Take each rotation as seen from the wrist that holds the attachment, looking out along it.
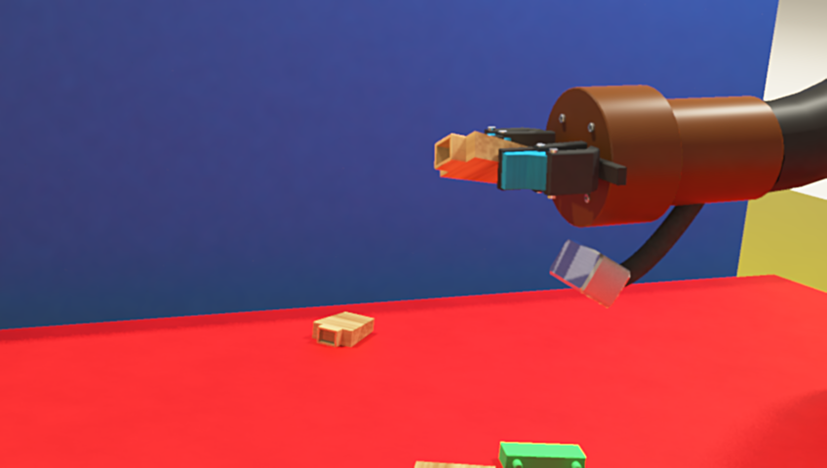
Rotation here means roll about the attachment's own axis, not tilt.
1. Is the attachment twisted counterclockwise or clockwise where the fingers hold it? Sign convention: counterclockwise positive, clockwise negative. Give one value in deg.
-28

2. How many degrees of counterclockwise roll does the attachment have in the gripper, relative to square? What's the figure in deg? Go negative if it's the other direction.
-28
